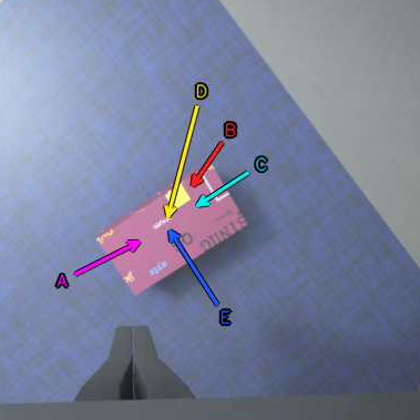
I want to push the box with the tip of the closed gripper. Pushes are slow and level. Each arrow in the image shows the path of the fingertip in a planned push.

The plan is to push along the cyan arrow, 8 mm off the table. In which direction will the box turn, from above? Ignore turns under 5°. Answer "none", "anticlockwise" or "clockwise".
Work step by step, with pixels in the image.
The push goes from [247, 172] to [198, 204].
In the image, it goes mostly left.
The center of mass is at [168, 227].
The push's line passes through the center of mass.
Pushing left, through the center of mass, slides it with almost no turn.
Answer: none
